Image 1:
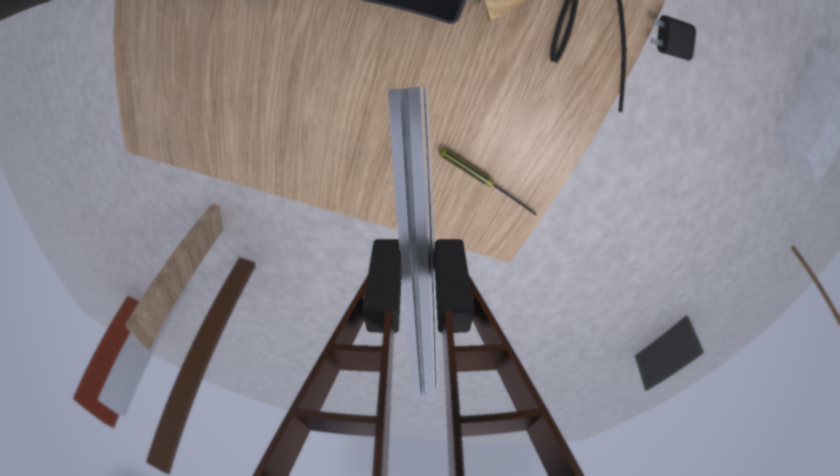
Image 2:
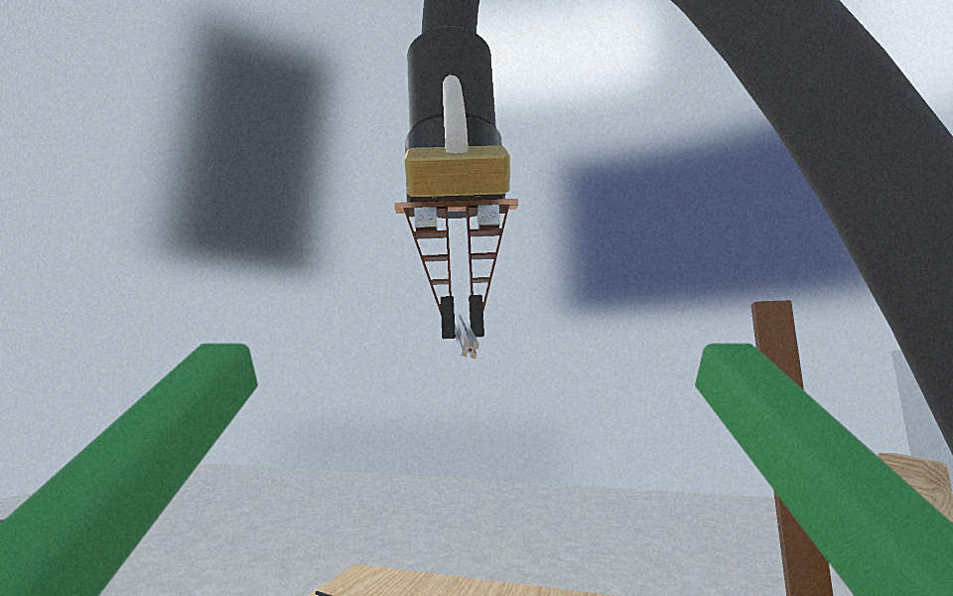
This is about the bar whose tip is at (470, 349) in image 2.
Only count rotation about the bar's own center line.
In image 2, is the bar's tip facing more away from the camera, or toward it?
Toward
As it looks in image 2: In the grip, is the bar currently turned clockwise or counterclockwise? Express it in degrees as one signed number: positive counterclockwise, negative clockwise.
-16
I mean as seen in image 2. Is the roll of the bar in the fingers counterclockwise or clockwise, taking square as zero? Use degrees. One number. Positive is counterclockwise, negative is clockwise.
-16
